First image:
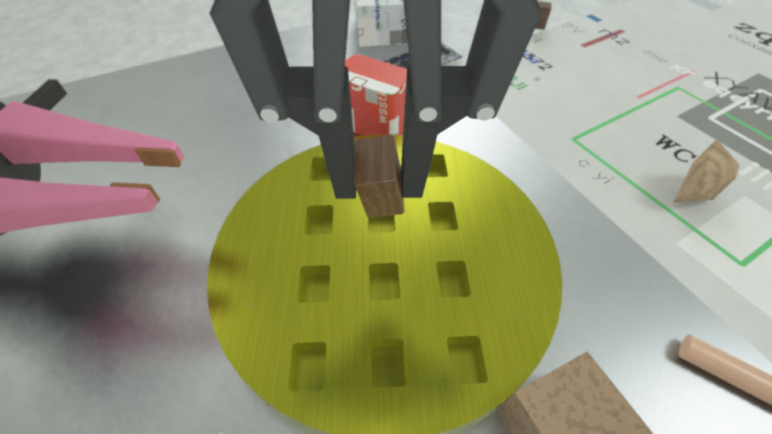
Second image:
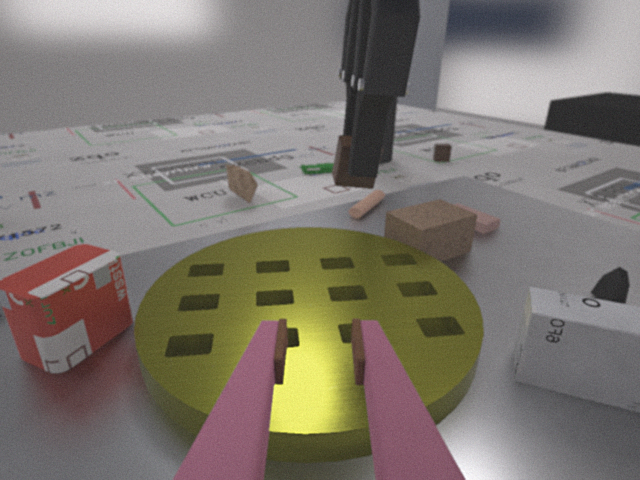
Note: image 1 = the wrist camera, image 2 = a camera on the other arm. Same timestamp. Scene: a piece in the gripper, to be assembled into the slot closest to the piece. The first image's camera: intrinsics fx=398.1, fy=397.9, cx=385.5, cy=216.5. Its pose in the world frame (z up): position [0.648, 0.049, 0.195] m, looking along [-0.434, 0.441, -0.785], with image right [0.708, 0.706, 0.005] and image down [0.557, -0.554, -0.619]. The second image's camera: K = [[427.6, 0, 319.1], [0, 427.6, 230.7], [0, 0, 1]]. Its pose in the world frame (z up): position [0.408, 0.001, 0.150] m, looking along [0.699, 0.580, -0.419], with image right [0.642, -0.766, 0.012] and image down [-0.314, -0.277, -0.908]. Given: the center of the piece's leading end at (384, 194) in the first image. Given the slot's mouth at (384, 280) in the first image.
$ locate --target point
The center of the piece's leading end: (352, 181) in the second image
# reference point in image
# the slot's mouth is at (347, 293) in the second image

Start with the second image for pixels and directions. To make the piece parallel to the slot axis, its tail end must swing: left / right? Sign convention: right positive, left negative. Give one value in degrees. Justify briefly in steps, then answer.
Bottom at (352, 181)
10 mm back along its center line: (356, 163)
If it were straight, that would be at (353, 161)
The difference has a component of 2.9 px right
At about 2.04 px/mm, that's 2.9 / 2.04 = 1.4 mm
Its tail end leans asin(1.4 / 10) = 8° that way, so its bottom points left
Answer: -8
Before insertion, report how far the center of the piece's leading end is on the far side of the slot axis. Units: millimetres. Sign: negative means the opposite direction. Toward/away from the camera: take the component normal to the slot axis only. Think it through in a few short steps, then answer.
The second image: bottom at (352, 181), slot at (347, 293)
The first image: bottom at (384, 194), slot at (384, 280)
Let g be the gap along the axis, d the offset away from the second image's camera, and s the offset to the right in the second image
s ≈ 0.0 mm
In the second image it looks 55.9 mm out along the axis: 0.84 g + 0.54 d = 55.9
In the first image it looks 0.2 mm across the axis (right is positive): 0.99 d - 0.17 s = 0.2
Solving: g = 66.4 mm, d = 0.2 mm
Answer: 0.2
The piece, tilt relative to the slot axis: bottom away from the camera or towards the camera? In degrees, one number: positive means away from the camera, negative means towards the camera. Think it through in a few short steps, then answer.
If it were straight, the piece would be seen about 72° from end-on
It's seen about 64° from end-on
Its tail end leans 72 - 64 = 8° towards the camera, so its bottom points away from the camera
Answer: 8
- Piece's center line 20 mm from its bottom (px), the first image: (375, 160)
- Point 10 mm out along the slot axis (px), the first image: (384, 270)
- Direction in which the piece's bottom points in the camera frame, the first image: [0.16, 0.52, 0.84]
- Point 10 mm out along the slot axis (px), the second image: (348, 277)
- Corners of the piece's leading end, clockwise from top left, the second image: (331, 173), (368, 176), (374, 189), (334, 186)
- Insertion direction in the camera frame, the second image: [-0.01, 0.91, 0.42]
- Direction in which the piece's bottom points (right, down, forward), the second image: [-0.14, 0.82, 0.55]
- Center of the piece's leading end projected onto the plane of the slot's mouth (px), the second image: (347, 292)
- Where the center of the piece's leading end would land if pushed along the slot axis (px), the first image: (384, 280)
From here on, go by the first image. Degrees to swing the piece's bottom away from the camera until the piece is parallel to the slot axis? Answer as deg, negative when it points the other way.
-7
